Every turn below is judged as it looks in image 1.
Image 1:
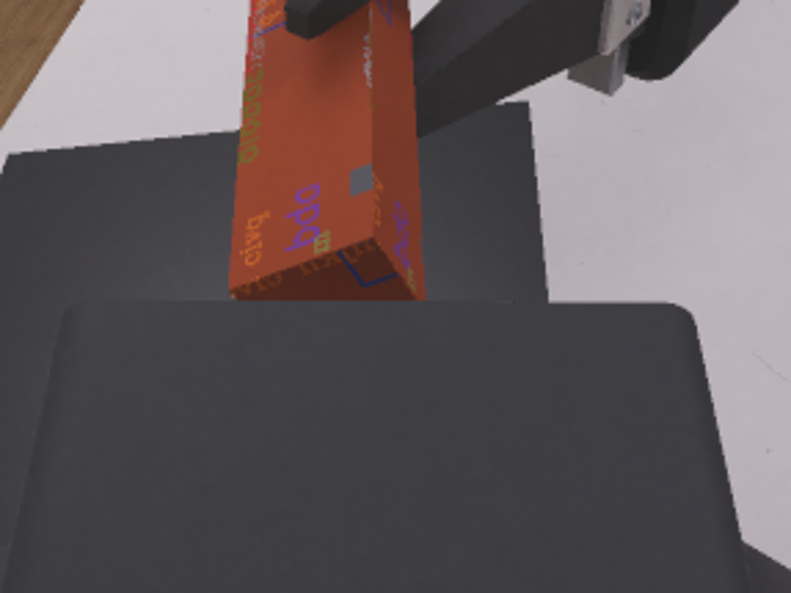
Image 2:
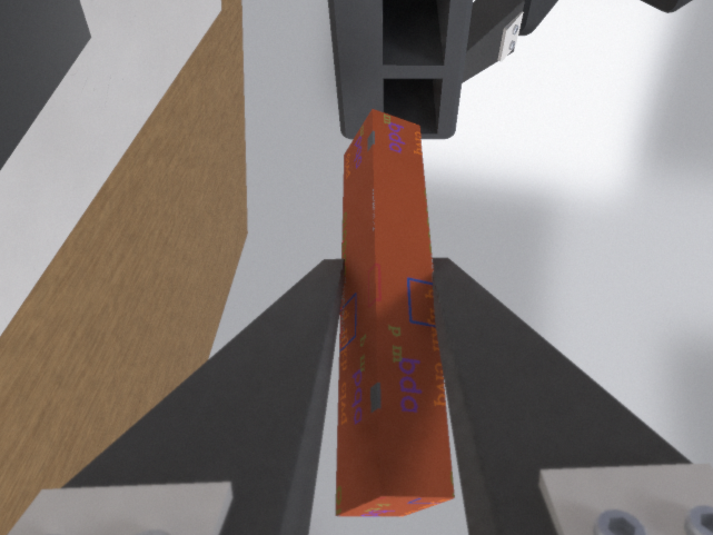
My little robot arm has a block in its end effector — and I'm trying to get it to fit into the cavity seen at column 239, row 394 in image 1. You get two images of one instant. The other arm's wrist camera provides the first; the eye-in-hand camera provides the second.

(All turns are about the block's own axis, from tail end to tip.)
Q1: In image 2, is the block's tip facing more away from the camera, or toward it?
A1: Away

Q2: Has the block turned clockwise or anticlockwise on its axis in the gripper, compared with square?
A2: Anticlockwise
